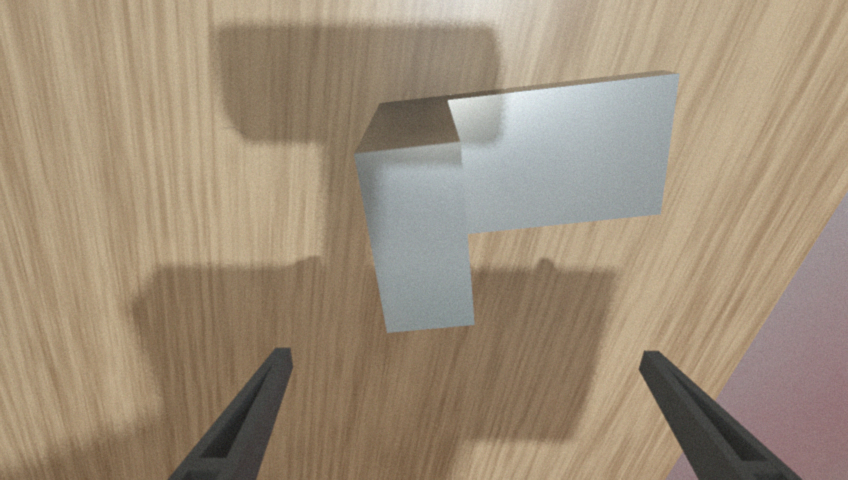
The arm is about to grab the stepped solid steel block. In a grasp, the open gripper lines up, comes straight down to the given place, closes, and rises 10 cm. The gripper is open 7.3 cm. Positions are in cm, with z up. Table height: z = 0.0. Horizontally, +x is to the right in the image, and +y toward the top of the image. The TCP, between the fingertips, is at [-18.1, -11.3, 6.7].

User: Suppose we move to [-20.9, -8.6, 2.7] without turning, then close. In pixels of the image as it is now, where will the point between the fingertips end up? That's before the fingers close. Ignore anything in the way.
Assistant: [350, 176]

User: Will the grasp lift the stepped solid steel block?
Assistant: Yes
